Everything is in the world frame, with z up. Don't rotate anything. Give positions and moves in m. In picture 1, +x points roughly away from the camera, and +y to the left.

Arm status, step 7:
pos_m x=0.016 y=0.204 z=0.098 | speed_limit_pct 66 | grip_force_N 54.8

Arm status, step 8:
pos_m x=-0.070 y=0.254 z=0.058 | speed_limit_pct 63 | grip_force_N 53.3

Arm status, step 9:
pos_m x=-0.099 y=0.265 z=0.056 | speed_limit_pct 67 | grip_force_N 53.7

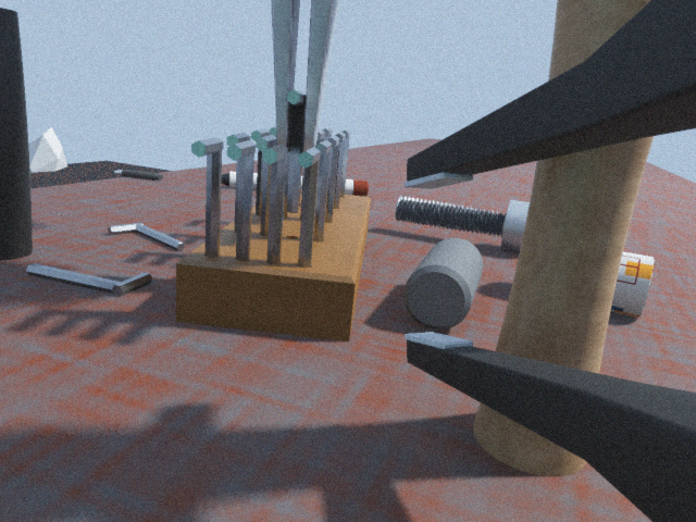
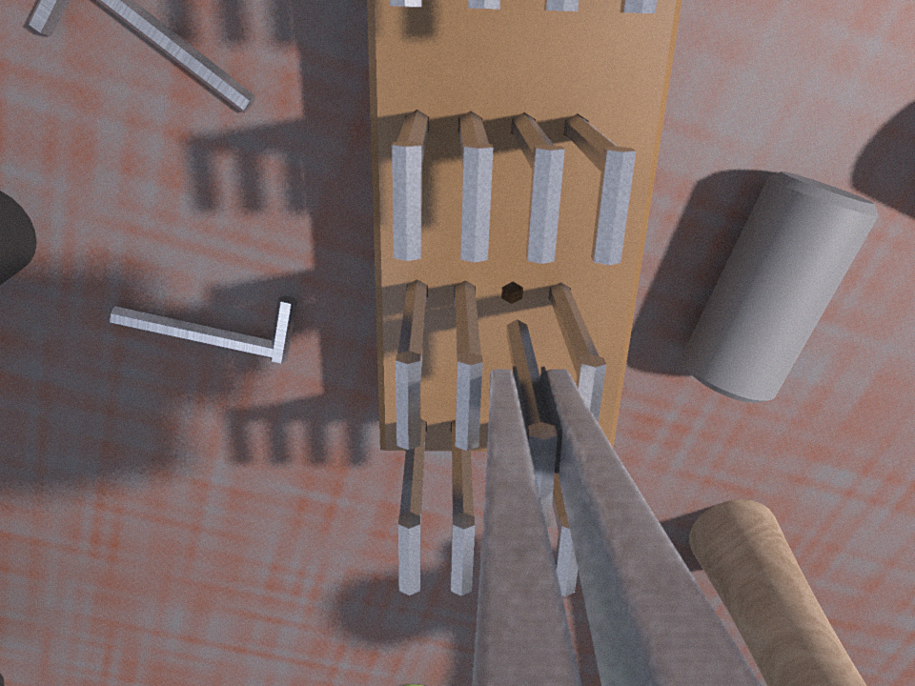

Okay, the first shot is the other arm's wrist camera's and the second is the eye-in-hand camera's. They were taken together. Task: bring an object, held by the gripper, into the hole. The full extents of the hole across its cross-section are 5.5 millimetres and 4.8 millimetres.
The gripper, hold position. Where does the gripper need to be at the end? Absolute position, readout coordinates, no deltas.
x=-0.099 y=0.265 z=0.056
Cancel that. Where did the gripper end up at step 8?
x=-0.070 y=0.254 z=0.058
